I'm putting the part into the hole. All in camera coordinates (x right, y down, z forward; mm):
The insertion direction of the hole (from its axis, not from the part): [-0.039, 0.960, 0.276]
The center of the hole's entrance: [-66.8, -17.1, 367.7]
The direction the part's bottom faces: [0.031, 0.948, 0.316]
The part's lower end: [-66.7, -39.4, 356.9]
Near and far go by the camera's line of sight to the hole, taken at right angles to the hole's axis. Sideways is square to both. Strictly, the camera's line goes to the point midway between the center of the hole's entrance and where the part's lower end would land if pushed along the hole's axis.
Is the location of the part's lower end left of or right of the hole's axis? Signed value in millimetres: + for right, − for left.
-1.7
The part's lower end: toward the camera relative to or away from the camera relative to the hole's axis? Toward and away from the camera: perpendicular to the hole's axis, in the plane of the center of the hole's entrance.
toward
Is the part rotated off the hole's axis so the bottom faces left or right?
right
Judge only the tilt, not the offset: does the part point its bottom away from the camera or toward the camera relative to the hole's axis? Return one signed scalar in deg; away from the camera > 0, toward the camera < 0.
2
